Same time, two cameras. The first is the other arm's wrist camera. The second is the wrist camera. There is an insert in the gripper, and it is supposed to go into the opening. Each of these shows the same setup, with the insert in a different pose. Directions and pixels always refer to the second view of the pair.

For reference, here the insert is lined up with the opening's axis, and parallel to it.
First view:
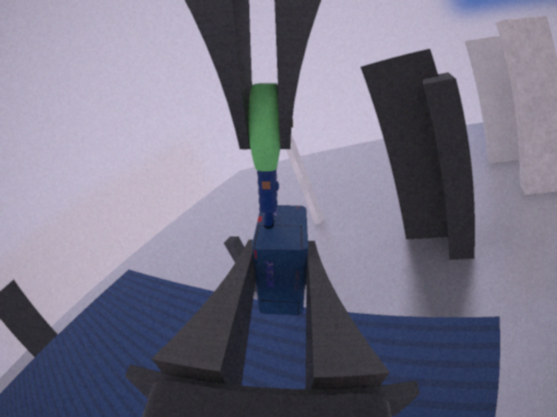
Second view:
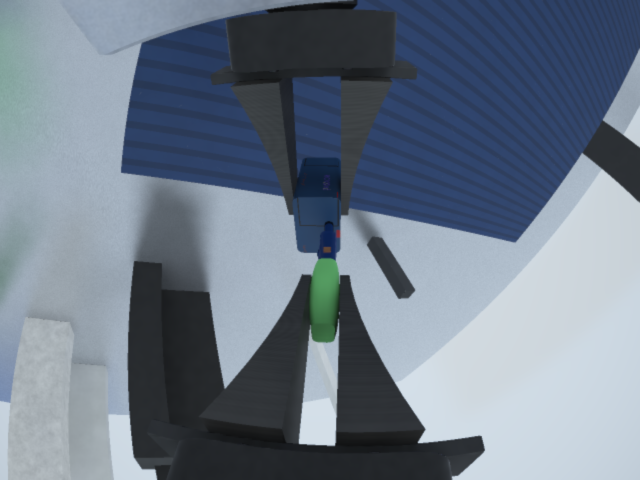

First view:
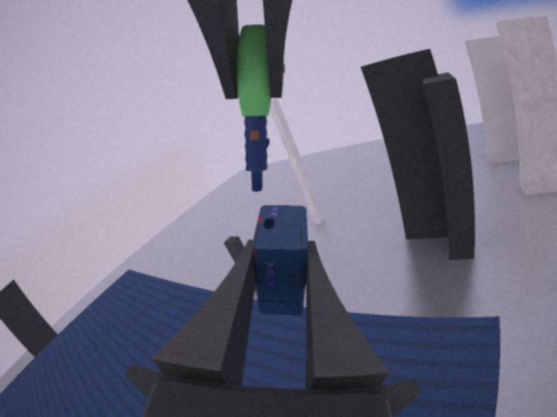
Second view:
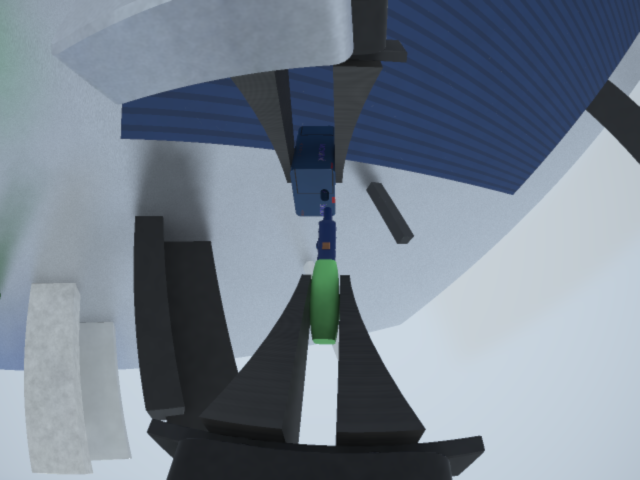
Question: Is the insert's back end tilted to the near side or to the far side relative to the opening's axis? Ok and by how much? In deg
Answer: 11° to the far side
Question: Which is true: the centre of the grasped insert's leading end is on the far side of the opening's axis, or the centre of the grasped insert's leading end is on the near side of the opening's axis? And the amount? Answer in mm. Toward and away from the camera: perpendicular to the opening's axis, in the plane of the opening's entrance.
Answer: 13.5 mm to the near side
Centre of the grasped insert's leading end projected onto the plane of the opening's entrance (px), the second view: [329, 179]
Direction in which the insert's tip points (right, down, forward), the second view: [0.04, -0.88, 0.47]

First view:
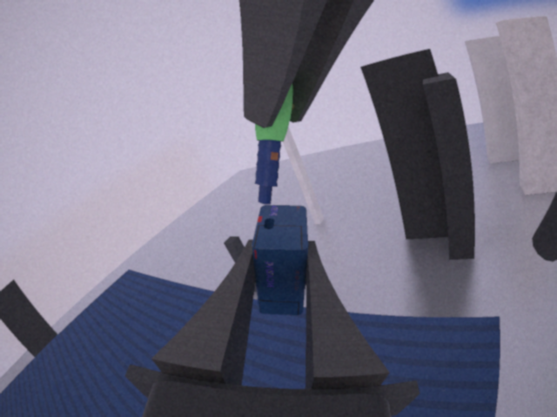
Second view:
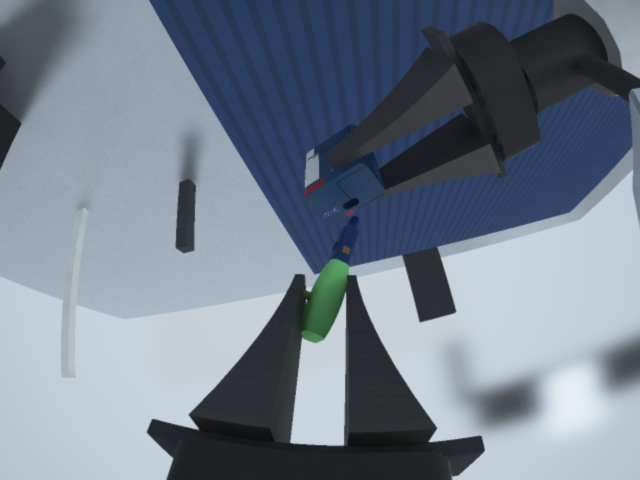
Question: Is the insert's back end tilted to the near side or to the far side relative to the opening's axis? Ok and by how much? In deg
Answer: 6° to the far side
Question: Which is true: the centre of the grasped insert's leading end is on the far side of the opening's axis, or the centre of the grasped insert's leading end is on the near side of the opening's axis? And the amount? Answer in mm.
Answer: 2.5 mm to the far side
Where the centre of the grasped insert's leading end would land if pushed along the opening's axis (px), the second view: [351, 207]
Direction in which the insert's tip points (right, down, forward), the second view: [0.33, -0.77, 0.54]
